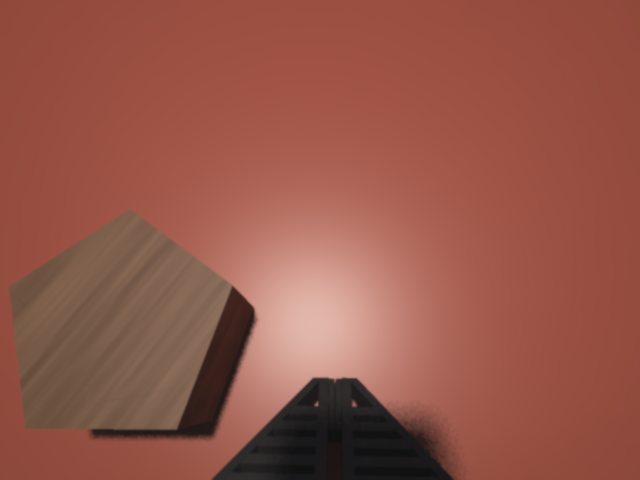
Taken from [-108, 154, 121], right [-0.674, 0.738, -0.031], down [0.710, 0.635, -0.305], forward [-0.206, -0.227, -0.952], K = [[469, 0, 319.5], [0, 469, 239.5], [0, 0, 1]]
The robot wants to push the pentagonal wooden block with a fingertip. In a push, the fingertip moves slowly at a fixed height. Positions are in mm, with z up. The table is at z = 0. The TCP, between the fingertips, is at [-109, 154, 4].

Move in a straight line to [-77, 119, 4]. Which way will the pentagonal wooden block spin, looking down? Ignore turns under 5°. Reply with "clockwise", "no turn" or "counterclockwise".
clockwise

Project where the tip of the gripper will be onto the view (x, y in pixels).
[140, 386]

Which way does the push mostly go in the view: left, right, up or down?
left

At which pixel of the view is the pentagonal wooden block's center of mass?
[140, 330]
